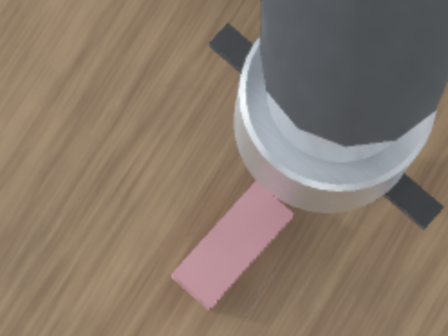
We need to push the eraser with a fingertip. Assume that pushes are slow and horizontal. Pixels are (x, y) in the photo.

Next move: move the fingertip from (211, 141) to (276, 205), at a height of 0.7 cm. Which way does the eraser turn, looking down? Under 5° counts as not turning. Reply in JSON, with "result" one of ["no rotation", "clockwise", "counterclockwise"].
{"result": "clockwise"}
